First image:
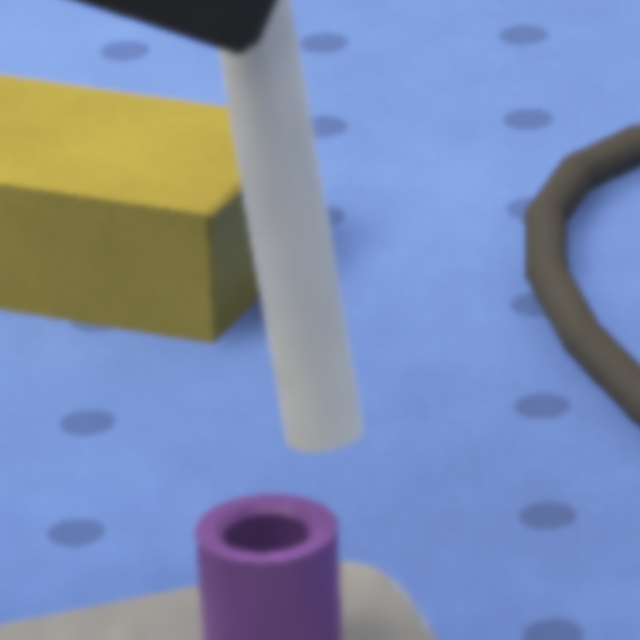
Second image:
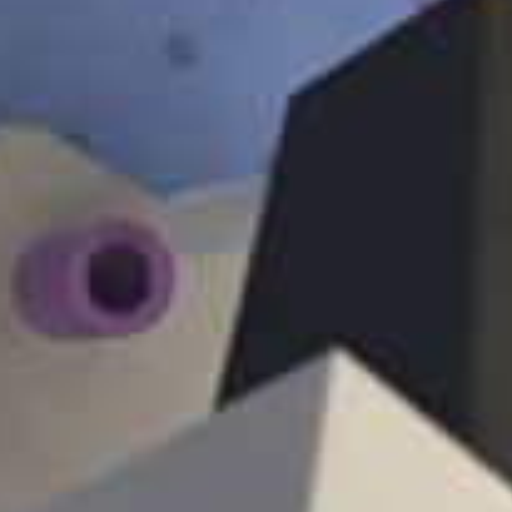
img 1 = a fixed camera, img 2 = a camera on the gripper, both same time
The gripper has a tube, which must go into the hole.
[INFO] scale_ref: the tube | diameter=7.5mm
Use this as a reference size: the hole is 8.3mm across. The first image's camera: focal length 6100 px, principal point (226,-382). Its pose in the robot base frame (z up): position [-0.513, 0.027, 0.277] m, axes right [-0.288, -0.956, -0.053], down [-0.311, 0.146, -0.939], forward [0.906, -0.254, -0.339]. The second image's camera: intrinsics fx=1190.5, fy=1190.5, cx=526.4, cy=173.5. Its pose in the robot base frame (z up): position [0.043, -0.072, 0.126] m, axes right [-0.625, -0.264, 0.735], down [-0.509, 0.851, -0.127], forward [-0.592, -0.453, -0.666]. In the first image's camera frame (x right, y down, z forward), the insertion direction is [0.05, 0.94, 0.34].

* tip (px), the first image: (324,434)
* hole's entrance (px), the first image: (266,527)
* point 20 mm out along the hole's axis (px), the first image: (255,337)
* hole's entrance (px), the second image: (123,277)
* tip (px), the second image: (188,224)
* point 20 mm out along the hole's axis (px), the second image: (221,264)
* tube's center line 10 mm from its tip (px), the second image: (229,218)
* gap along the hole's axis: 8.7 mm
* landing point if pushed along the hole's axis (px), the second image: (147,232)
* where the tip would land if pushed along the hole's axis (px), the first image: (329,517)
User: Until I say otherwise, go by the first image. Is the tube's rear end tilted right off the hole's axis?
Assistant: no
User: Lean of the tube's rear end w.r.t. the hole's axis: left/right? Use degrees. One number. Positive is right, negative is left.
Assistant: -6
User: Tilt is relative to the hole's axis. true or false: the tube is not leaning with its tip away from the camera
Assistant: true
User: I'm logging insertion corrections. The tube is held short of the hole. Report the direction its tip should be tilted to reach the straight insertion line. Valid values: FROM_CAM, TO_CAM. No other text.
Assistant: FROM_CAM
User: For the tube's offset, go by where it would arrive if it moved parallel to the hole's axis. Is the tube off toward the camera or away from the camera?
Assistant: away from the camera
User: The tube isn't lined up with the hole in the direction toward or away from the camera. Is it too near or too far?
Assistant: Too far
